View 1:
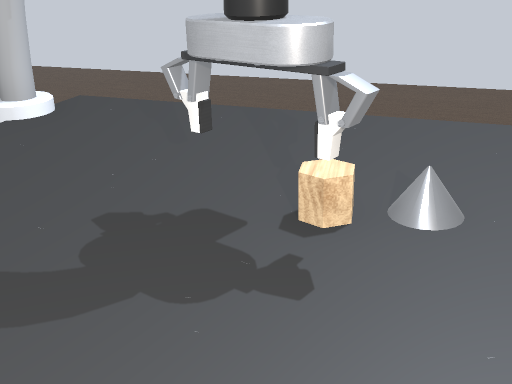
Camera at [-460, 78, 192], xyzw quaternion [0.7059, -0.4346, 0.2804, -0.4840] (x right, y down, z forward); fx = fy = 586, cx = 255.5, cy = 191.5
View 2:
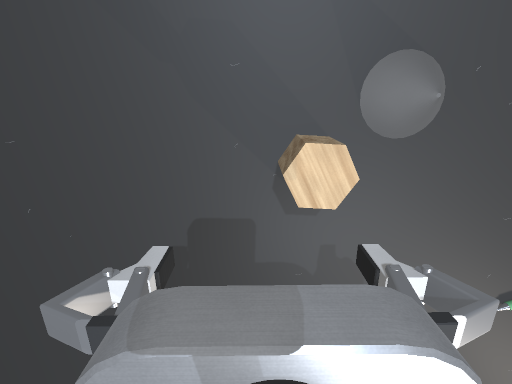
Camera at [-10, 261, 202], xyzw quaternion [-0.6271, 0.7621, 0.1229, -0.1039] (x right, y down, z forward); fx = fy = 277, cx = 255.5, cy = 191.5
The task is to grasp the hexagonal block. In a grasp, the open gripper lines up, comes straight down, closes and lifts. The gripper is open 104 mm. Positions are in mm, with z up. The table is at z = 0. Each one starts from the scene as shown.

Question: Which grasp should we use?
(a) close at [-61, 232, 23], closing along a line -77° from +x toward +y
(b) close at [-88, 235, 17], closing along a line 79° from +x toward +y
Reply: (a)
